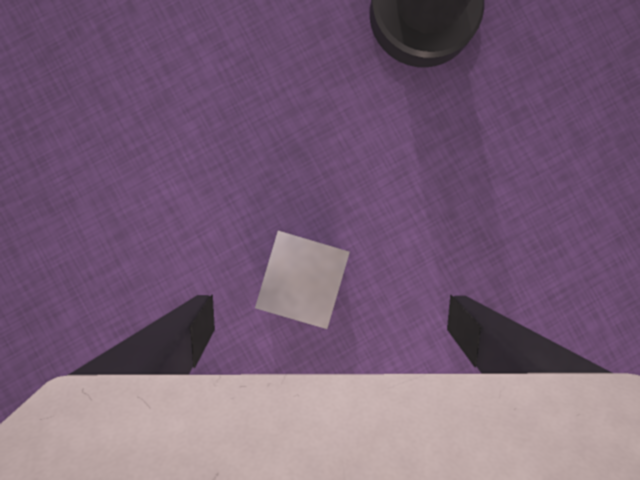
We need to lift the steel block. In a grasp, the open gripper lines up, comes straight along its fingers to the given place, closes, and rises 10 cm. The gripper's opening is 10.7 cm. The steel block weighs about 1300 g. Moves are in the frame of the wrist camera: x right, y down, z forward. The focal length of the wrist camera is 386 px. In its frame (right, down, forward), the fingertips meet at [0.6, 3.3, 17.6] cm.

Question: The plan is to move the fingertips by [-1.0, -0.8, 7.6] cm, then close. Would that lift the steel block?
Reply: No

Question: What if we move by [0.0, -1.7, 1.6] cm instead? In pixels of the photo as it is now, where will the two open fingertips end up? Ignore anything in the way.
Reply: [222, 271] and [437, 272]

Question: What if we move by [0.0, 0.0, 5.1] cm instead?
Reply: [237, 295] and [419, 296]
